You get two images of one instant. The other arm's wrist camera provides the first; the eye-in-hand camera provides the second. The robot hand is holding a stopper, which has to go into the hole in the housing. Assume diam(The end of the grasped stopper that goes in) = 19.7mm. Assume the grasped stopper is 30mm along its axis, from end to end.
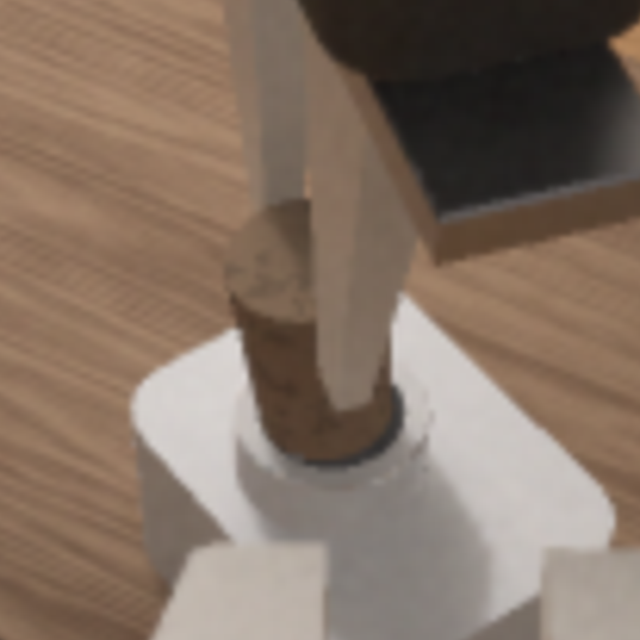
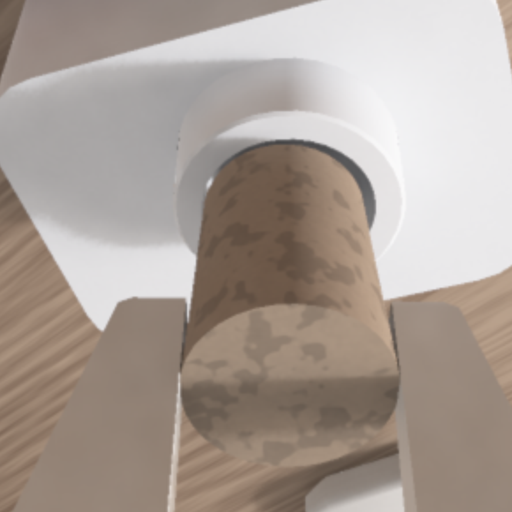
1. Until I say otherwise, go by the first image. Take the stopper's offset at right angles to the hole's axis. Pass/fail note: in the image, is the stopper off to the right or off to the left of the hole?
Off to the left
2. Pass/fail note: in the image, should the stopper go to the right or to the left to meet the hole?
To the right
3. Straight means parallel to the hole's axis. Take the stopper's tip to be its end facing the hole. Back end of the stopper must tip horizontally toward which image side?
Right
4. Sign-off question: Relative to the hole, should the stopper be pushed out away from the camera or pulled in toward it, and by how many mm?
Out away from the camera, 1.0 mm
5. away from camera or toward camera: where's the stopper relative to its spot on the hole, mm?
toward camera, 1.0 mm
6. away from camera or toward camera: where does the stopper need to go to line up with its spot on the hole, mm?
away from camera, 1.0 mm
